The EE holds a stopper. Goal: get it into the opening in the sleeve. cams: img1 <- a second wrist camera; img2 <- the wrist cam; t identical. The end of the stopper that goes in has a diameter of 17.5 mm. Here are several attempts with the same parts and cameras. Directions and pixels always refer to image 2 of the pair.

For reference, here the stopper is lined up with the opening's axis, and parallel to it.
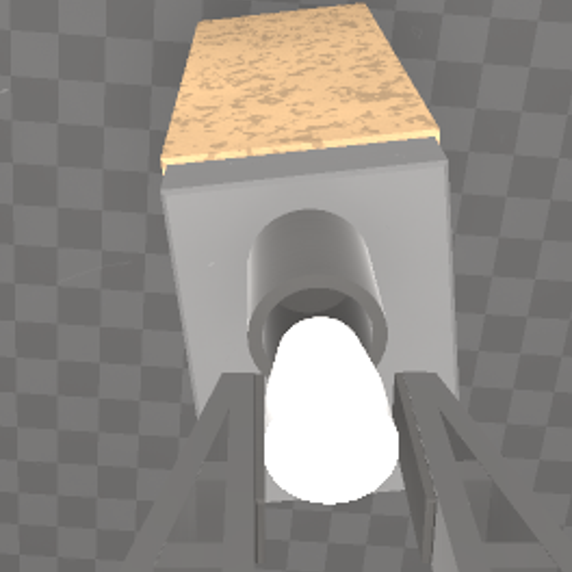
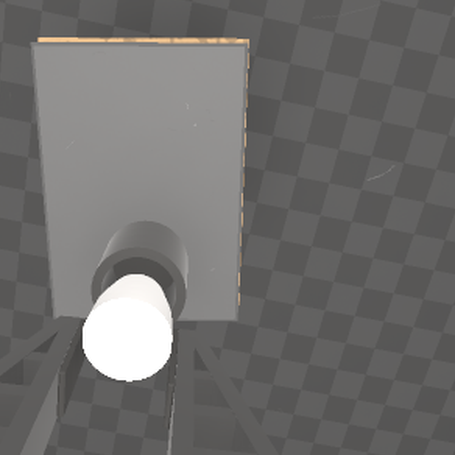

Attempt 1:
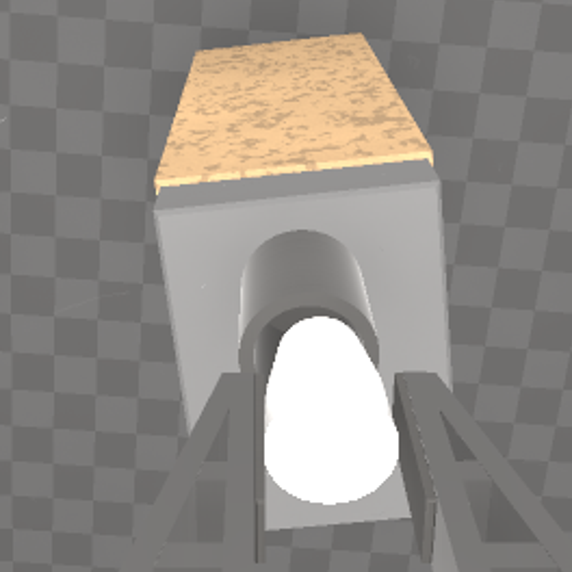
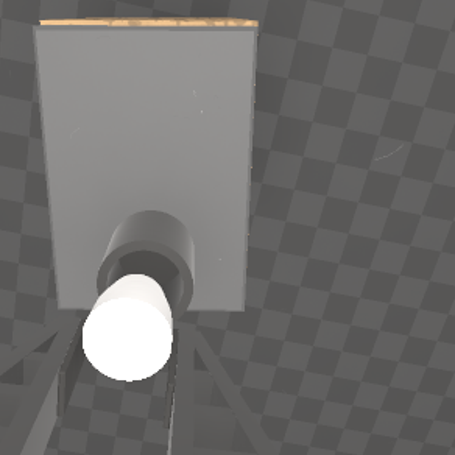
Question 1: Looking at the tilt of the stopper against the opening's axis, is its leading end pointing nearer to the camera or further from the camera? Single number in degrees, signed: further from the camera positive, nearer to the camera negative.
+2
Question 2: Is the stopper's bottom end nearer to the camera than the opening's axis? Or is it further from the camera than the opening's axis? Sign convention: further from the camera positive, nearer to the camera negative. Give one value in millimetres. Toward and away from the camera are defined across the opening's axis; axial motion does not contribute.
+2.5
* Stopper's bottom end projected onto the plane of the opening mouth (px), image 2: (138, 295)

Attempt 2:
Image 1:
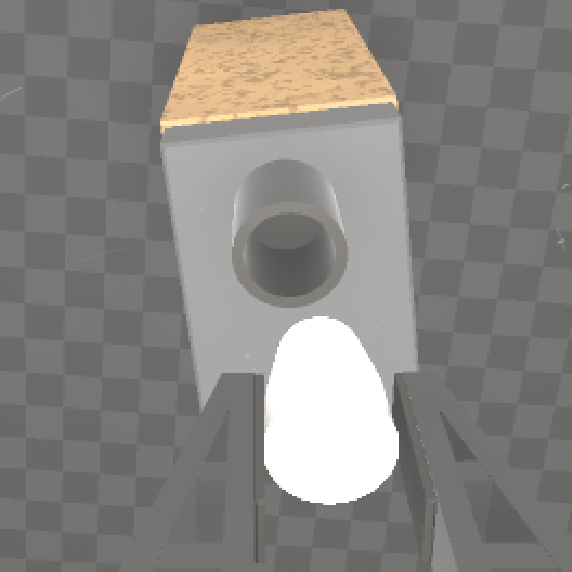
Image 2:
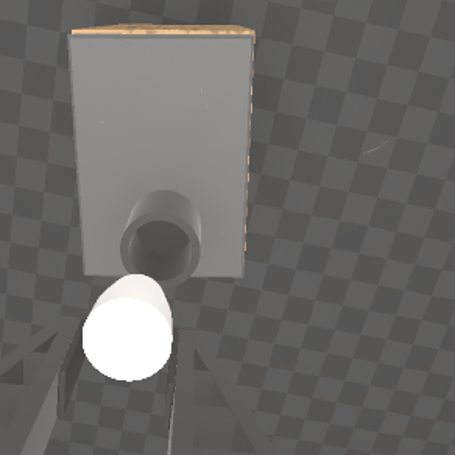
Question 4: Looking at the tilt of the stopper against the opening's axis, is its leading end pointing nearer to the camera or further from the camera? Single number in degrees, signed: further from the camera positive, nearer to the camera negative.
+2
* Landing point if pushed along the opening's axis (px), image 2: (148, 249)

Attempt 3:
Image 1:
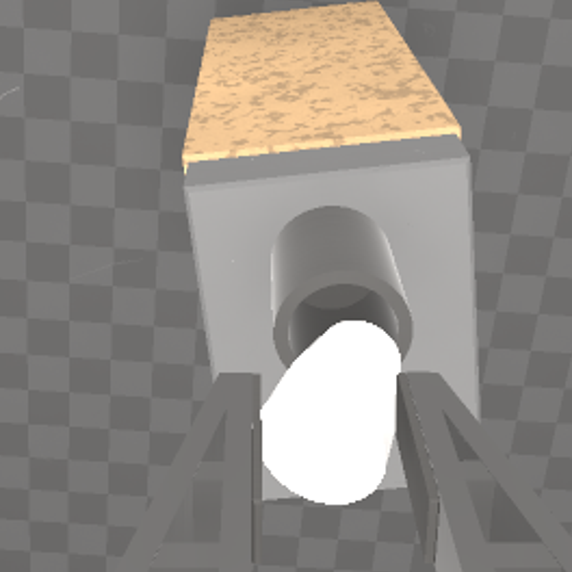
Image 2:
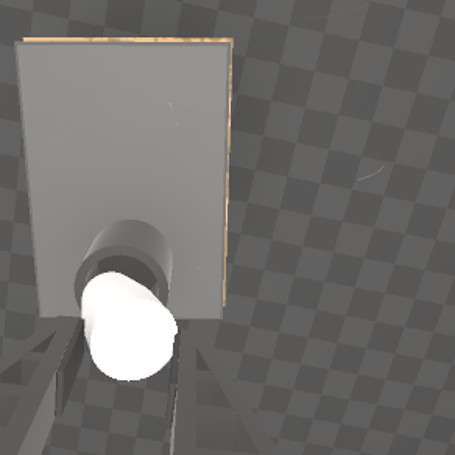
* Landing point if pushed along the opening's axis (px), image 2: (113, 288)
